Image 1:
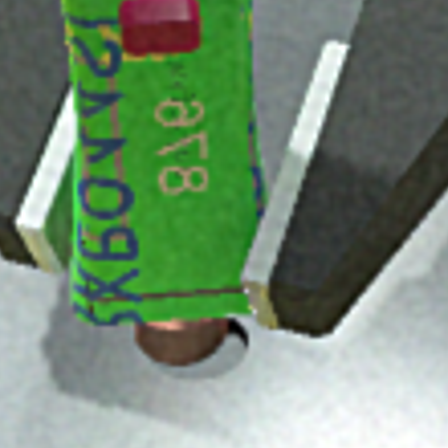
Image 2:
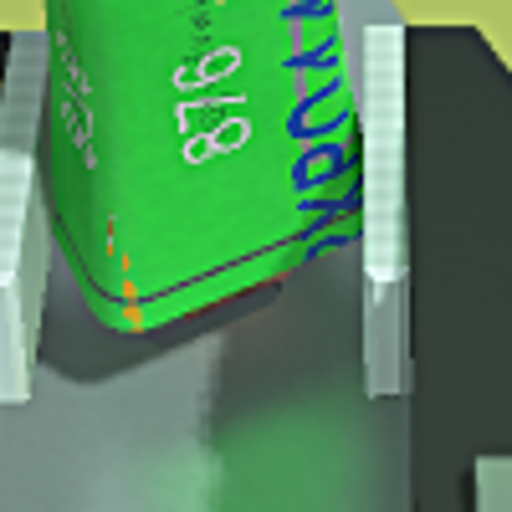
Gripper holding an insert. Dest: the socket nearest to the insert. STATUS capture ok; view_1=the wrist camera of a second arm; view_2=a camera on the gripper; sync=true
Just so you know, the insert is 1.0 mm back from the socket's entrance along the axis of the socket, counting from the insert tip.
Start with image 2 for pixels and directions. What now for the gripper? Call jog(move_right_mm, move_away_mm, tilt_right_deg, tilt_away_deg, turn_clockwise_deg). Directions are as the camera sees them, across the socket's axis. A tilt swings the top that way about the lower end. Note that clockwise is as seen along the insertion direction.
jog(-1.2, -0.4, 0, 0, -1)
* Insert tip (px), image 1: (180, 335)
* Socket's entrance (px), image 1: (197, 343)
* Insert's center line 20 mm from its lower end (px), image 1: (167, 138)
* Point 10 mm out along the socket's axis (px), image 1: (190, 250)
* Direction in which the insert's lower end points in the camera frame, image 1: [0.00, 0.68, 0.73]
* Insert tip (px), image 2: (221, 270)
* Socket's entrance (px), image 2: (200, 288)
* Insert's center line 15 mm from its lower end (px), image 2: (204, 119)
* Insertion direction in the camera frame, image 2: [-0.01, 0.53, 0.85]
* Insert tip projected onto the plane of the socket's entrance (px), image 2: (222, 279)
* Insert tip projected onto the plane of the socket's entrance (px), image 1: (181, 344)
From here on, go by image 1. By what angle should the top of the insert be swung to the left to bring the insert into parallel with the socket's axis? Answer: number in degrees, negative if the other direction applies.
0
